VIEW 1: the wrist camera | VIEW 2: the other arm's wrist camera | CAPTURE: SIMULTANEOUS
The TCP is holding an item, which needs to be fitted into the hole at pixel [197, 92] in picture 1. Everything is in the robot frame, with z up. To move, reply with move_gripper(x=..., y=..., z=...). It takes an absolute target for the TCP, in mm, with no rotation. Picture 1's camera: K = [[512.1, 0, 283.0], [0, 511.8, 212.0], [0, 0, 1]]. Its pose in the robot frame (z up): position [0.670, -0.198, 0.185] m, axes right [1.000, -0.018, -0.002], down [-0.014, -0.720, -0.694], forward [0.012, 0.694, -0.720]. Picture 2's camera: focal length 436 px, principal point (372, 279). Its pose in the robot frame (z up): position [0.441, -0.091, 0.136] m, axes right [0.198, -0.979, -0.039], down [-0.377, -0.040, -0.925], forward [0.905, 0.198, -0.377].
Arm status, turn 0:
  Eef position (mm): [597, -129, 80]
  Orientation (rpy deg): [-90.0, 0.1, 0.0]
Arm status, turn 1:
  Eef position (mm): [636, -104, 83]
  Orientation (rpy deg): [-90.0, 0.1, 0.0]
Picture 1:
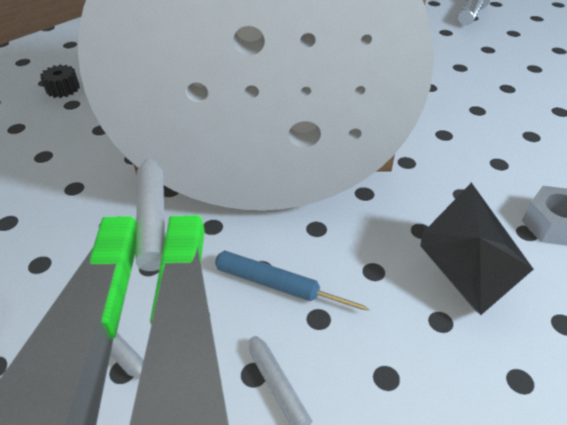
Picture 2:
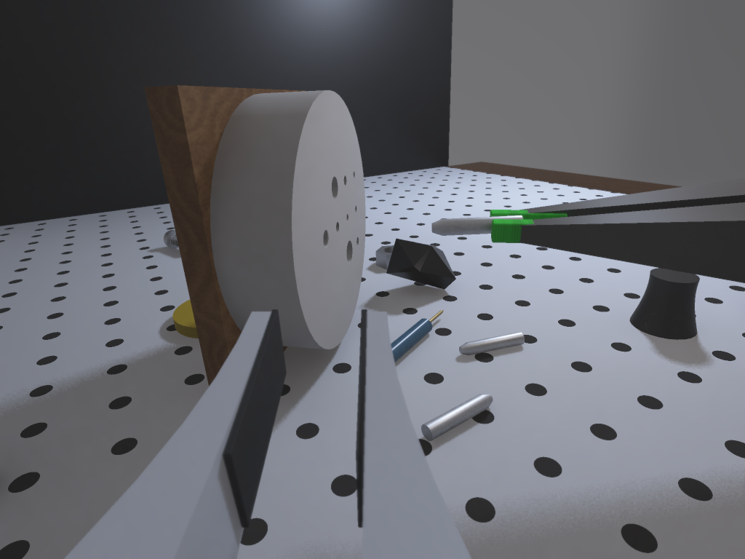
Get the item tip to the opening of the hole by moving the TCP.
move_gripper(x=644, y=-51, z=74)
